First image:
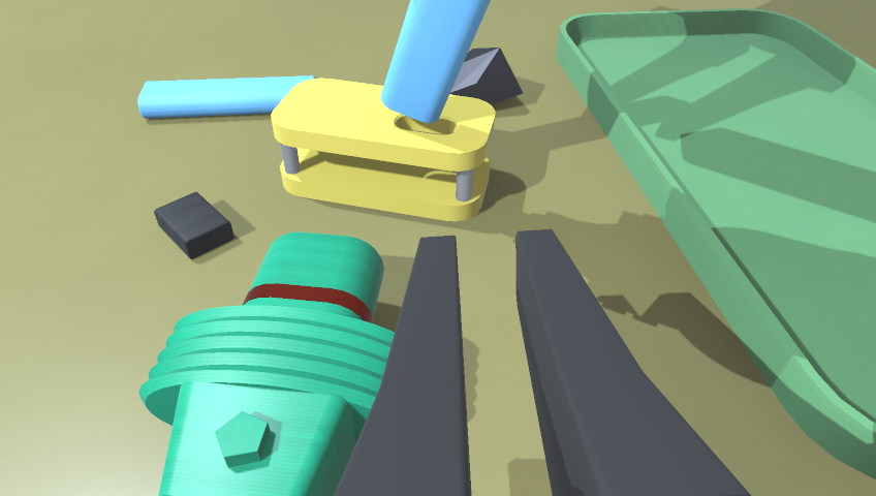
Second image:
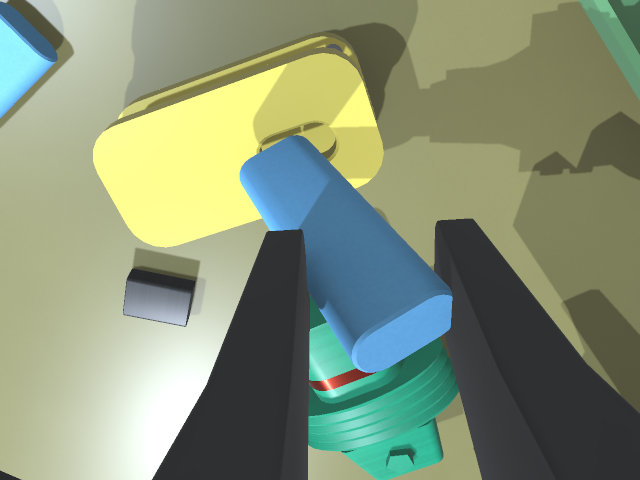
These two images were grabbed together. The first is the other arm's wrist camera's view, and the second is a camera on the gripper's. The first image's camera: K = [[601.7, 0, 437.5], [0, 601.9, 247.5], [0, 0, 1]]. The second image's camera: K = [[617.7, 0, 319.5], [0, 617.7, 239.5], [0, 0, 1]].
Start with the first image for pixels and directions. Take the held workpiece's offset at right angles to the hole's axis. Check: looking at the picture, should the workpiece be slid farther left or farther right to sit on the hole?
Farther right
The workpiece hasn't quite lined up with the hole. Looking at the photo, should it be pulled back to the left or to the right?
It should be pulled back to the right.
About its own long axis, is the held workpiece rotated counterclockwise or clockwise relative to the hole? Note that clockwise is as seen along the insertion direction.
counterclockwise
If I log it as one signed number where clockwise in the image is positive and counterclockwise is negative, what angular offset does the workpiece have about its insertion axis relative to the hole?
-4°
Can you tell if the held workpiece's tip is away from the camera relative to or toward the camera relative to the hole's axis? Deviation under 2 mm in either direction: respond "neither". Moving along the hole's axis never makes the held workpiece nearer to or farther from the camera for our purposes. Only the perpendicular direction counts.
neither
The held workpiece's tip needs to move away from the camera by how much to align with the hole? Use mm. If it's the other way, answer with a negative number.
-1.4
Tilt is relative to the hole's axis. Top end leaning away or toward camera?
toward
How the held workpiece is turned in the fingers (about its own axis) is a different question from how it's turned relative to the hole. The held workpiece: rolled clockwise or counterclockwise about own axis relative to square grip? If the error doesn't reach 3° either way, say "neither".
counterclockwise
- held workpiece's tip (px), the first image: (410, 106)
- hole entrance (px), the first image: (426, 123)
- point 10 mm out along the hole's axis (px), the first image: (427, 94)
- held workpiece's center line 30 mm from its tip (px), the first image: (439, 27)
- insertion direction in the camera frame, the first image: [-0.03, 0.74, 0.67]
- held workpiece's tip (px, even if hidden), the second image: (275, 163)
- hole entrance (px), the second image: (297, 149)
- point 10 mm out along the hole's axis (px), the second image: (296, 164)
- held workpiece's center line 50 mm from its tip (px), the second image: (363, 276)
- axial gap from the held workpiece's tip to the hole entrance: 4.9 mm
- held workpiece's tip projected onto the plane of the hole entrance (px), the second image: (277, 156)
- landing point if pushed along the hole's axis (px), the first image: (410, 120)
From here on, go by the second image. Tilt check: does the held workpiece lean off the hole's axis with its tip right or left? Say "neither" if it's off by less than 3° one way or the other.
left
